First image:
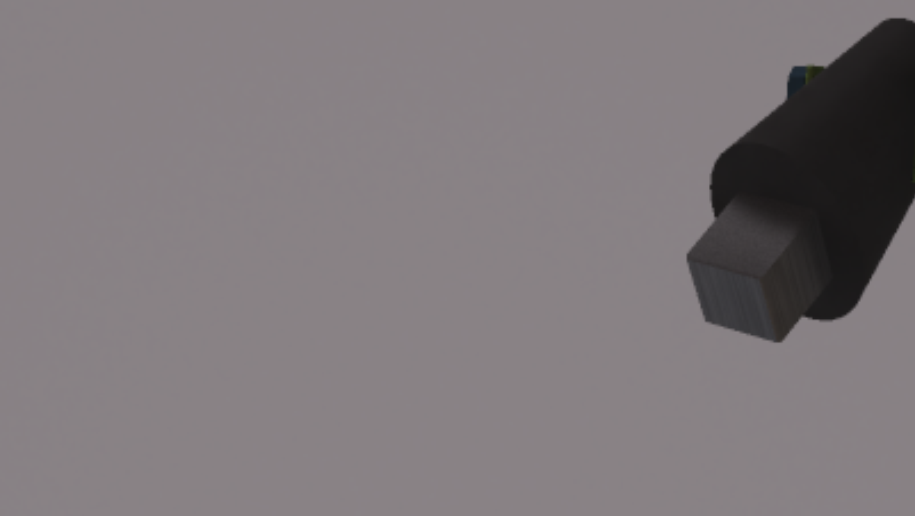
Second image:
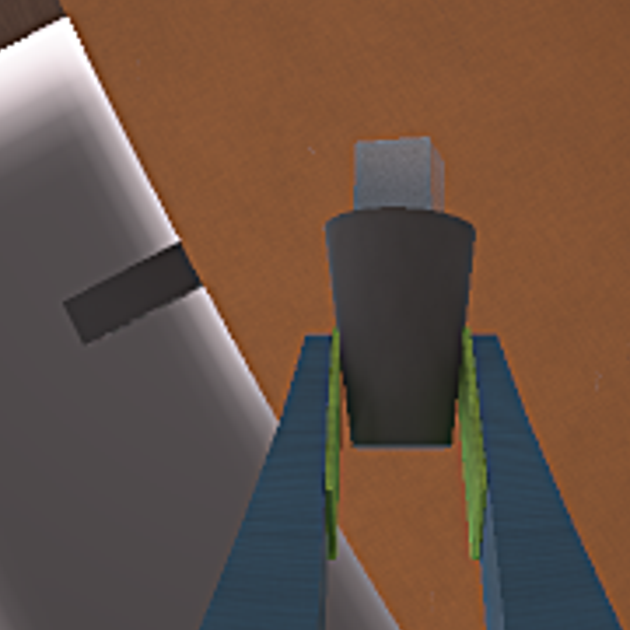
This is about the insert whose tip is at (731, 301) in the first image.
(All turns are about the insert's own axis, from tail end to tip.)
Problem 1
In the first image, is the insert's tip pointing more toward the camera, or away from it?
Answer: toward

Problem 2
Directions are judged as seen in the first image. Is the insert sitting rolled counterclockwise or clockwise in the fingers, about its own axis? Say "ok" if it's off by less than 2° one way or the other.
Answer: clockwise

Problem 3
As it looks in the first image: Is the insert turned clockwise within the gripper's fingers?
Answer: yes

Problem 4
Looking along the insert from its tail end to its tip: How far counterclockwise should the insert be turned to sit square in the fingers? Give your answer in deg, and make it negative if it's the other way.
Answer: -13
